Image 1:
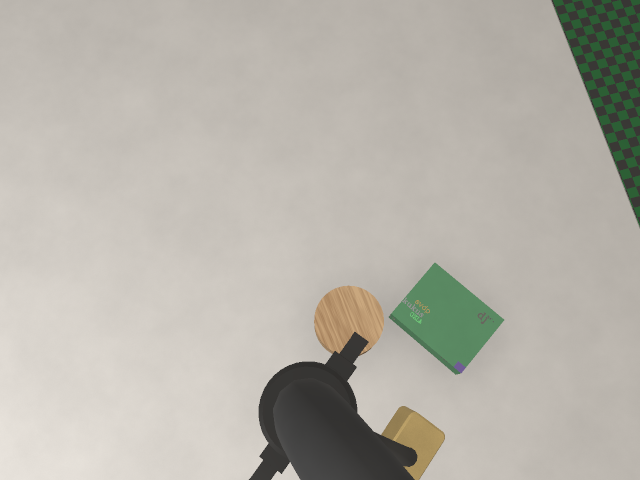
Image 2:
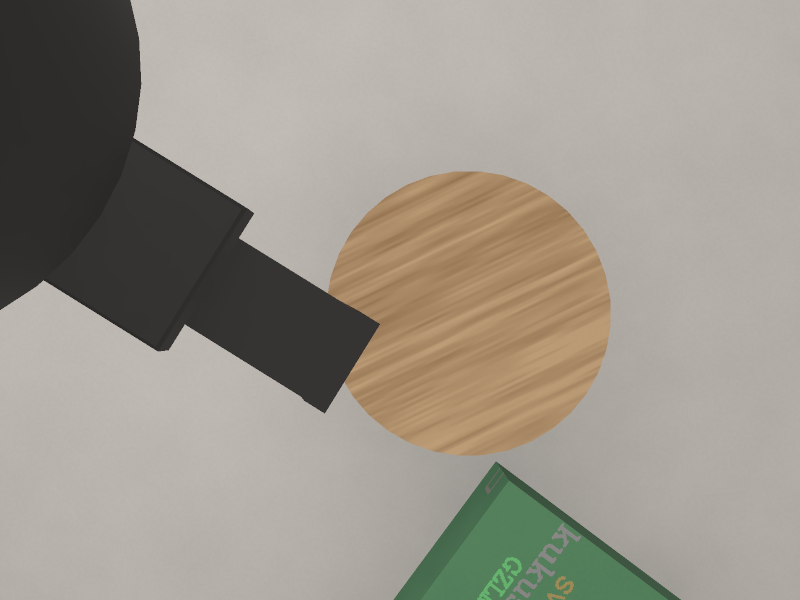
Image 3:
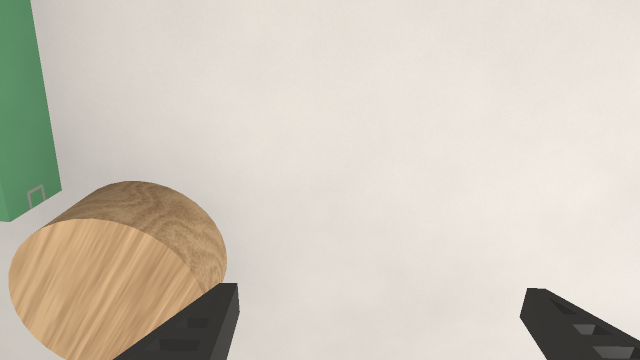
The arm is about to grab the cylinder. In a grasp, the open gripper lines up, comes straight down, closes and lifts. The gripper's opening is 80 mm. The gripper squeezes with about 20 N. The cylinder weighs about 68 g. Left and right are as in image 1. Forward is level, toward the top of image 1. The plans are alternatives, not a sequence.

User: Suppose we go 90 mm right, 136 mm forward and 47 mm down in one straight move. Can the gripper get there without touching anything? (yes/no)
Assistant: no

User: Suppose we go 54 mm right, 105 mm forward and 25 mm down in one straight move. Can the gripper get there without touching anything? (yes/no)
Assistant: no

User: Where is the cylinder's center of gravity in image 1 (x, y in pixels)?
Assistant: (348, 322)

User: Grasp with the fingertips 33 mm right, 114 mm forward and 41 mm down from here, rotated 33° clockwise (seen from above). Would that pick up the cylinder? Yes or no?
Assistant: No

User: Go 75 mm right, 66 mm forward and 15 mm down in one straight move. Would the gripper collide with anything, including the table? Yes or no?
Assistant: No

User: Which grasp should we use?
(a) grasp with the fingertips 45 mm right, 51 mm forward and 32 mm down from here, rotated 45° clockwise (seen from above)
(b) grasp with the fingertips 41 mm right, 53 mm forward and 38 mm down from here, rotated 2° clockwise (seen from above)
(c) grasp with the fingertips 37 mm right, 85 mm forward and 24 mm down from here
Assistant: (c)

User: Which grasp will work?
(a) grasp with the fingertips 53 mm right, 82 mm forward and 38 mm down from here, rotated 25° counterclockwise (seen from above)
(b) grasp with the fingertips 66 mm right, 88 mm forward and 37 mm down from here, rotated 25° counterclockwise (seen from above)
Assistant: (a)

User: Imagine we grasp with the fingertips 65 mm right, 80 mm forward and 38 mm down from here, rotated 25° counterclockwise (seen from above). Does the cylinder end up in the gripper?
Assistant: No.

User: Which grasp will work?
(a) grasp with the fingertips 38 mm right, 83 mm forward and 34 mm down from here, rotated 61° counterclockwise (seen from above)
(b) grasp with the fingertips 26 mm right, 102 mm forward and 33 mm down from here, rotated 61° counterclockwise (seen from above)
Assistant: (a)

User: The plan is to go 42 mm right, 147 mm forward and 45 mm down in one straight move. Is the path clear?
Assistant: No

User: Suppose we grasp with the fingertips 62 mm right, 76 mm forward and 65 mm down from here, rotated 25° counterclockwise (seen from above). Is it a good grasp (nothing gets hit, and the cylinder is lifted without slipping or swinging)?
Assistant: No

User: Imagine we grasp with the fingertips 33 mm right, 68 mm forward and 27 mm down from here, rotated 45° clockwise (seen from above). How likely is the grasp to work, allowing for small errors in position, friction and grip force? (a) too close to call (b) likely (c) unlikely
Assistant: a
